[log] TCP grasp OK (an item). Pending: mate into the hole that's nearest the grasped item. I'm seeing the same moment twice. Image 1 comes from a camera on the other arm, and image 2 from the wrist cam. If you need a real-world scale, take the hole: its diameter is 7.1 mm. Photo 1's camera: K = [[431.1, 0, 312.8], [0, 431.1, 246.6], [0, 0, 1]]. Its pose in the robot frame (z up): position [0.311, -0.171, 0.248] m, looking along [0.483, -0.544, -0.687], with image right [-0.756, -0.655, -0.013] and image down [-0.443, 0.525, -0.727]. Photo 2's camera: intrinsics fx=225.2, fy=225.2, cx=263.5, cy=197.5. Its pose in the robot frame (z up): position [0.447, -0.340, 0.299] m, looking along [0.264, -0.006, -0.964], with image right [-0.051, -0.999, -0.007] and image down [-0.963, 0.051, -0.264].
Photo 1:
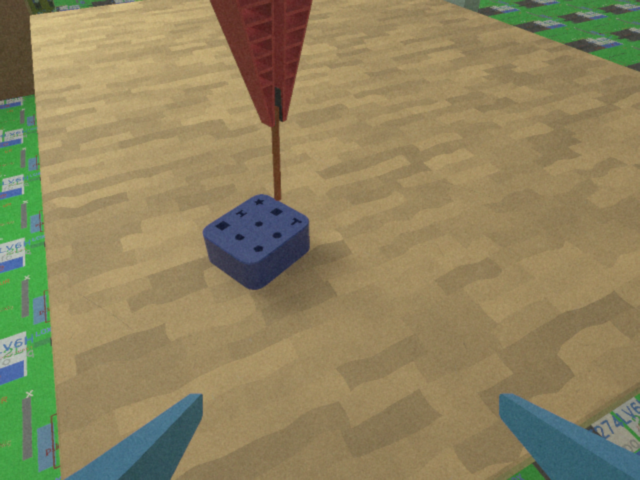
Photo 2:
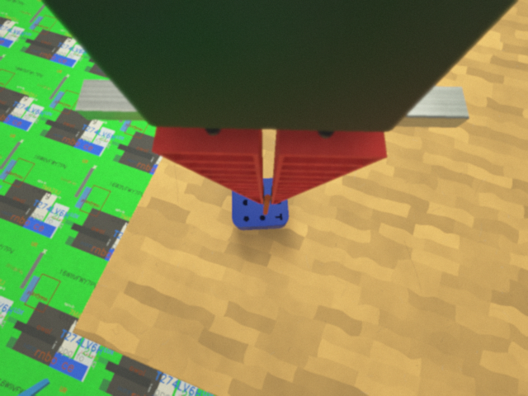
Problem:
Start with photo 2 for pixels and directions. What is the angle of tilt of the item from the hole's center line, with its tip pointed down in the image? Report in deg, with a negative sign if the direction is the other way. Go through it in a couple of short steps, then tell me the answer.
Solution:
Tip at [265, 212]
50 mm back along its center line: [266, 202]
If it were straight, that would be at [265, 201]
The difference has a component of 1.6 px down in the image
At about 1.11 px/mm, that's 1.6 / 1.11 = 1.4 mm
Its top leans asin(1.4 / 50) = 2° that way, so its tip points up in the image
Answer: -2

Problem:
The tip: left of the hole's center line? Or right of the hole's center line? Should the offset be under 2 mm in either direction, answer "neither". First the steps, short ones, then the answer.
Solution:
Tip at [265, 212], hole at [262, 217]
Gap along the axis ≈ 33.1 mm
Pushed straight in, it lands at [265, 218]
Its miss has a component of 2.8 px right
Scale that way ≈ 0.81 px/mm
Offset = 2.8 / 0.81 = 3.5 mm
Answer: Right

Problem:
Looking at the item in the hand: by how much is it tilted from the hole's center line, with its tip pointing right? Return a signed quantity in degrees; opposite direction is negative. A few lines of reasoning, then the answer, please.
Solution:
Tip at [265, 212]
50 mm back along its center line: [266, 202]
If it were straight, that would be at [265, 201]
The difference has a component of 1.6 px right
At about 1.15 px/mm, that's 1.6 / 1.15 = 1.4 mm
Its top leans asin(1.4 / 50) = 2° that way, so its tip points left
Answer: -2
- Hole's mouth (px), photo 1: [277, 235]
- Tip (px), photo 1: [277, 198]
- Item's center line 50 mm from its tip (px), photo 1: [275, 136]
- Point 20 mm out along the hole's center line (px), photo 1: [275, 214]
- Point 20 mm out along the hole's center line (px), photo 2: [262, 214]
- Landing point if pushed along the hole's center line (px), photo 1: [280, 233]
